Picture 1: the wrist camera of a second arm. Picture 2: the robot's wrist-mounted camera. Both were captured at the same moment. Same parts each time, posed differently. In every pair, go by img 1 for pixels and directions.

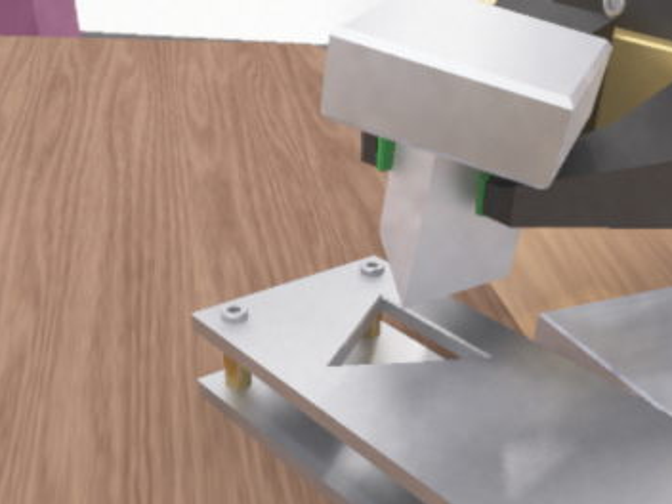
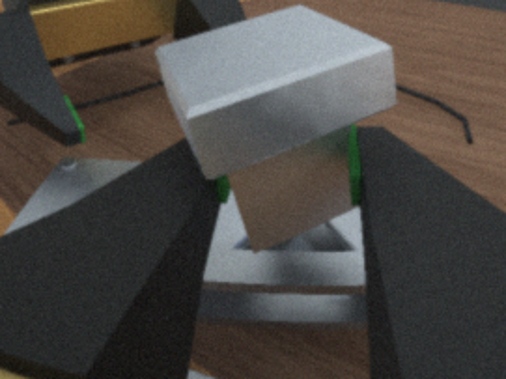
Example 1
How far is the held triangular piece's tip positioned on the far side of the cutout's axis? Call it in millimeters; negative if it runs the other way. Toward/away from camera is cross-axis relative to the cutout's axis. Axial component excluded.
+4.9

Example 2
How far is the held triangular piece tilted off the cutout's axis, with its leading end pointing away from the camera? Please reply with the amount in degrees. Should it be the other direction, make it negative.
+5

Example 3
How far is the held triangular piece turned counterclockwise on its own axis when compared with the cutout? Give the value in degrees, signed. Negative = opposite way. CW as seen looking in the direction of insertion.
+28
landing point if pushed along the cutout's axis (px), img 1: (424, 325)
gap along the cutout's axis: 10.8 mm

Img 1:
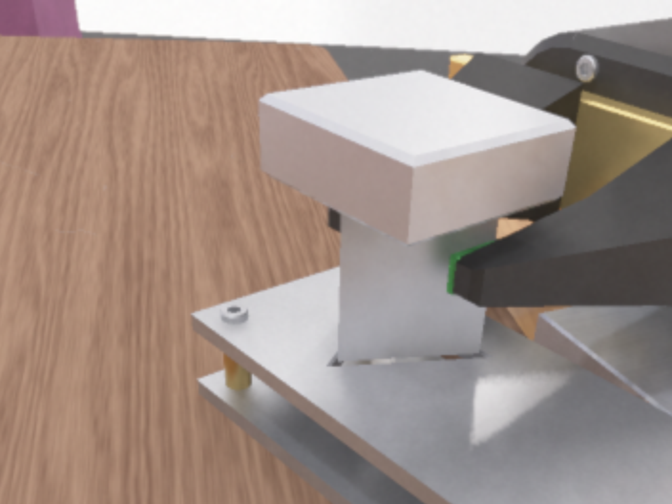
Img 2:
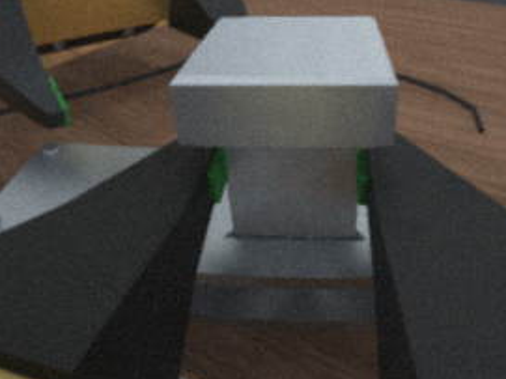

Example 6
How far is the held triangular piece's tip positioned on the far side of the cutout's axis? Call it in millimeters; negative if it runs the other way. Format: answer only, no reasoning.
0.0

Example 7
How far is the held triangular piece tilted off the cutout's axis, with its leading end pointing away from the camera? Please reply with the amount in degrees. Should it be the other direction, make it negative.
0

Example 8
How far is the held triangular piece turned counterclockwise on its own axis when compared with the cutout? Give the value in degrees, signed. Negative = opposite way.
0
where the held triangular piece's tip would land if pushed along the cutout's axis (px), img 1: (400, 337)
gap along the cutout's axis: 0.2 mm

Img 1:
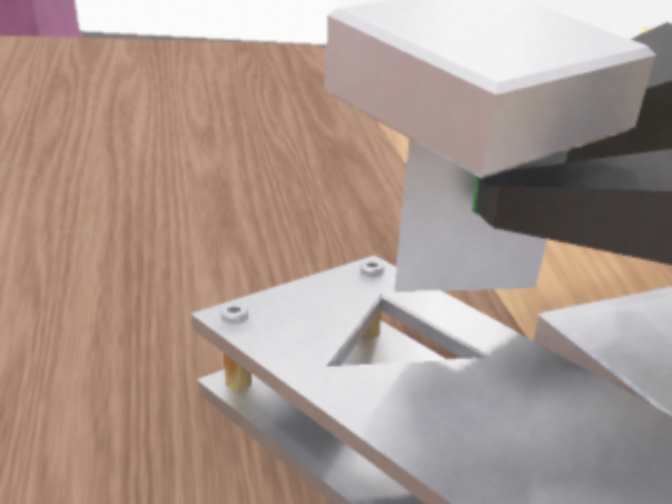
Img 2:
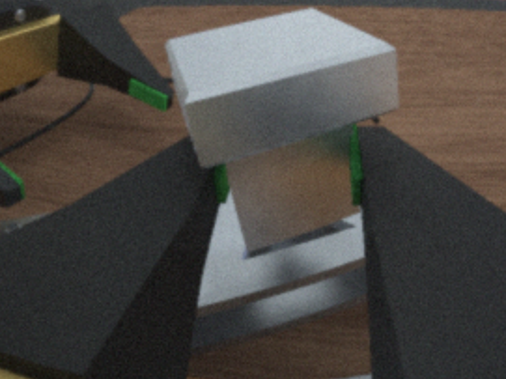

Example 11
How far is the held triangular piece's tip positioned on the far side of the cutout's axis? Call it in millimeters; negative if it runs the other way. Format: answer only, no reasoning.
+5.9

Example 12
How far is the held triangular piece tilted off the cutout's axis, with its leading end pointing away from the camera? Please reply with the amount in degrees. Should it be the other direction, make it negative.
+5

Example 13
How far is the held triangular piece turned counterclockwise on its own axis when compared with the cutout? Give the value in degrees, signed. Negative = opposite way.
-1
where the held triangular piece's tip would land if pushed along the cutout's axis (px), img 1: (448, 325)
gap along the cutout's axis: 11.4 mm

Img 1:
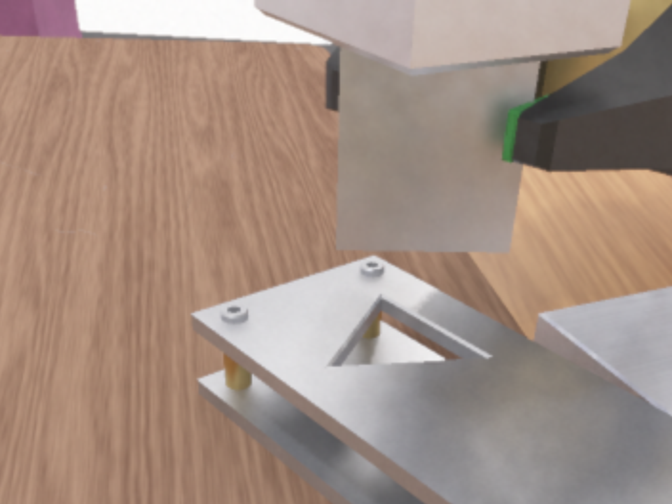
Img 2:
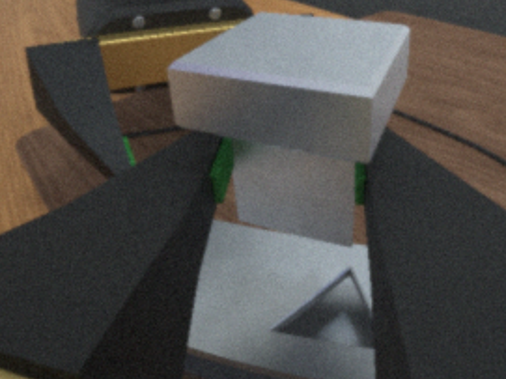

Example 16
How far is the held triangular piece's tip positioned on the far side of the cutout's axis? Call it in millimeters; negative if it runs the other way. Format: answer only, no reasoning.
-11.2

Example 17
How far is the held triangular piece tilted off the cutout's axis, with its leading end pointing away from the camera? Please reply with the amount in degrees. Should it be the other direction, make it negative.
0

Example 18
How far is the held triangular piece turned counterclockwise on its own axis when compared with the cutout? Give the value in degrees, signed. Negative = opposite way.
-6
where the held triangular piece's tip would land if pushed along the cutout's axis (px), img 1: (405, 371)
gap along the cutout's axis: 24.5 mm

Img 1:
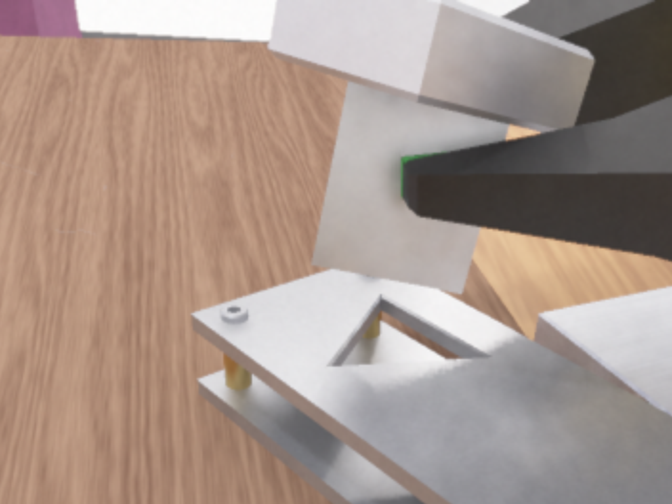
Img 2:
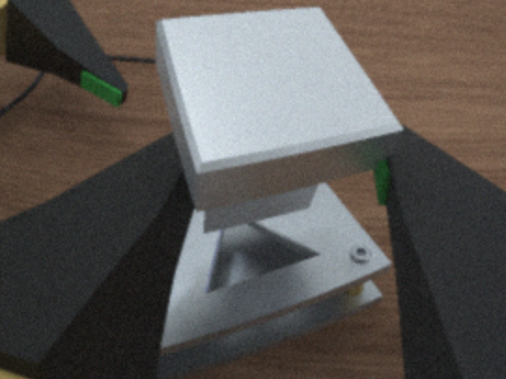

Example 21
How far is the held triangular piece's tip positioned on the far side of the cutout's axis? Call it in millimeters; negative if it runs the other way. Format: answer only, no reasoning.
-1.9

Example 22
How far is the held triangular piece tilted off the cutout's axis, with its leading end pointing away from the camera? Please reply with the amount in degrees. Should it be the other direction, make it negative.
-13

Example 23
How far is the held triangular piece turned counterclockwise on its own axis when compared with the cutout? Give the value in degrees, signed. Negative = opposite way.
-2
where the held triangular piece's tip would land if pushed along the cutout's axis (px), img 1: (375, 340)
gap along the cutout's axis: 13.8 mm
